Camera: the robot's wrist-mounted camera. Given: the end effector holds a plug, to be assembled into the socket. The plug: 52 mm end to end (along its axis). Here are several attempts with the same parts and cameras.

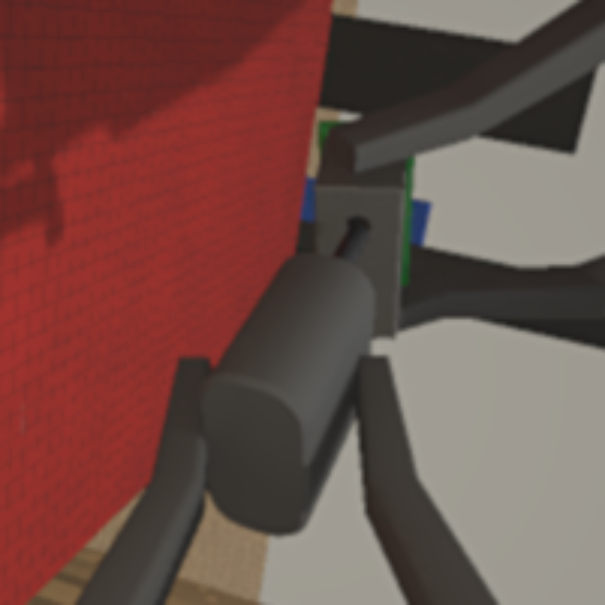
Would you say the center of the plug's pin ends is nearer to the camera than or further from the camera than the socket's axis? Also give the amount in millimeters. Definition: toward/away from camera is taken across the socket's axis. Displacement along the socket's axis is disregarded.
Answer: 0 mm
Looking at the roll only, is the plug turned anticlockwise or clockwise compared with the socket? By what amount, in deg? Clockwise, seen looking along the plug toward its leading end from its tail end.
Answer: Clockwise, 2°
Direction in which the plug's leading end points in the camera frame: [0.36, -0.63, 0.69]

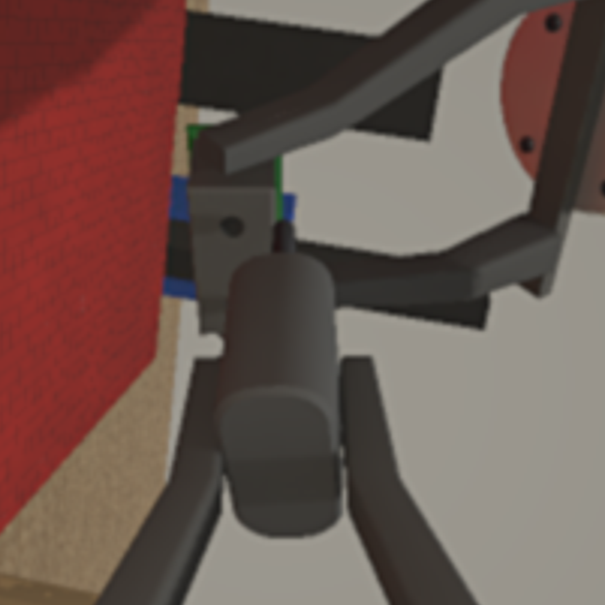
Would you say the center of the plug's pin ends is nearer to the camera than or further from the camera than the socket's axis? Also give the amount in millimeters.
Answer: Nearer, 2 mm
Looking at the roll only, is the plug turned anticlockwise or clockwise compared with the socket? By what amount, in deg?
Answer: Anticlockwise, 5°
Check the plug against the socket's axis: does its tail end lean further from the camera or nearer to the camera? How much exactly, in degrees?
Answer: 0°
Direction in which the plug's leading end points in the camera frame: [0.03, -0.68, 0.73]

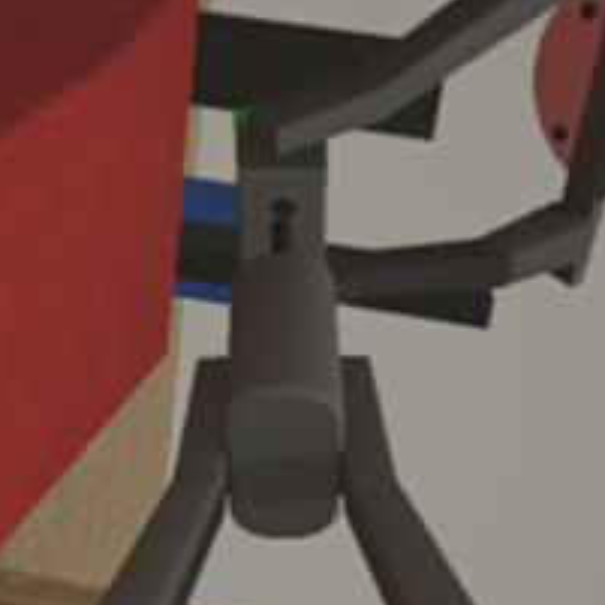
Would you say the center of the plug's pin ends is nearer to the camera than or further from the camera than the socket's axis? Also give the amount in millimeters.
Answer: 0 mm
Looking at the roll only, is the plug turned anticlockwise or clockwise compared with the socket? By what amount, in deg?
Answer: 0°
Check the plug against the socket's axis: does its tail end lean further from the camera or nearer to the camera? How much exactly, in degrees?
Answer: 0°
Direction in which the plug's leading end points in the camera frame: [0.00, -0.68, 0.73]

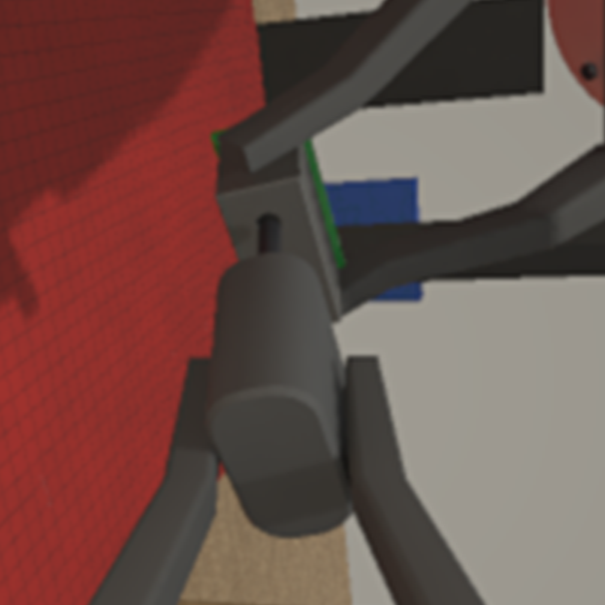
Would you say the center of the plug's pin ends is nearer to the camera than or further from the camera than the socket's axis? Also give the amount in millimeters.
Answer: 0 mm
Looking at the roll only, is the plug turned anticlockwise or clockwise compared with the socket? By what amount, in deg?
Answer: 0°
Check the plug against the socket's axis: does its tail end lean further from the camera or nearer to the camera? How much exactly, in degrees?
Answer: 0°
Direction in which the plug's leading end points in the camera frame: [0.00, -0.68, 0.73]

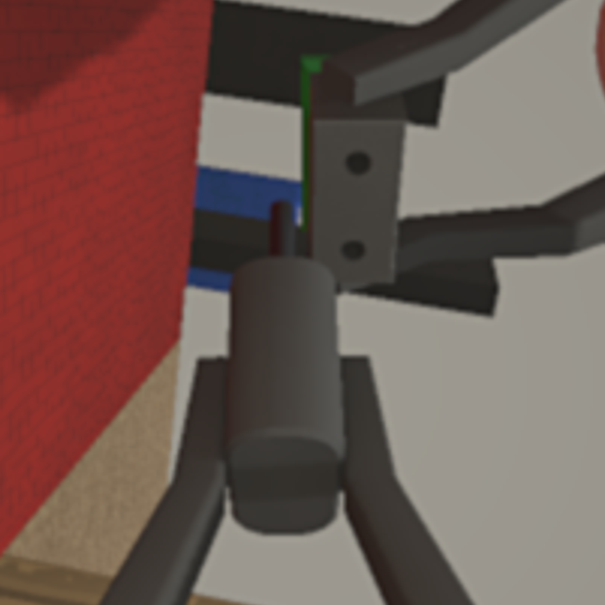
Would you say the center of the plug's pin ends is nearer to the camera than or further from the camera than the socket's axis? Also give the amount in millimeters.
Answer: Further, 5 mm
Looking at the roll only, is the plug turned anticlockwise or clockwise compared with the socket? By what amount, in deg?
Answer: 0°
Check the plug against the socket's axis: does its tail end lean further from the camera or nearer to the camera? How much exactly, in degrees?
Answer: Further, 12°
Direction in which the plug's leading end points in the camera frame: [-0.01, -0.82, 0.57]

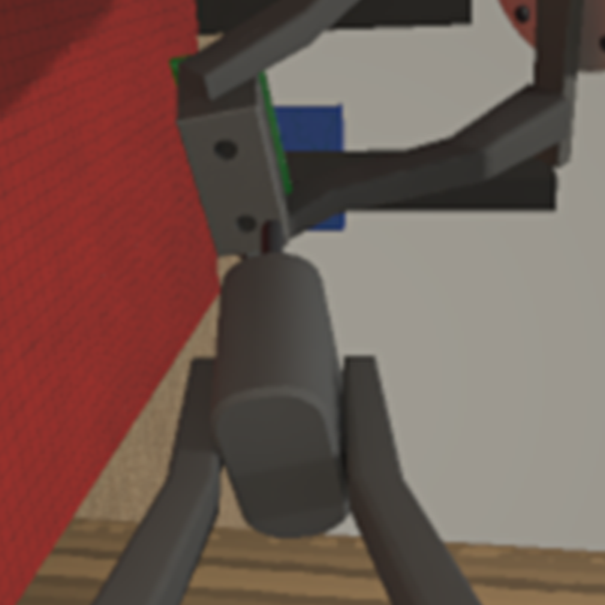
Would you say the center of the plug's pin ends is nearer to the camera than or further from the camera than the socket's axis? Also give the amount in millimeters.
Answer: Further, 3 mm
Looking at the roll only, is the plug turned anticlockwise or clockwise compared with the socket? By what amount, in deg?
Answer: 0°
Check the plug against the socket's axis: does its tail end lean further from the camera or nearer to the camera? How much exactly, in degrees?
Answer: Nearer, 5°
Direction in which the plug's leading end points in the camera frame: [0.00, -0.68, 0.73]
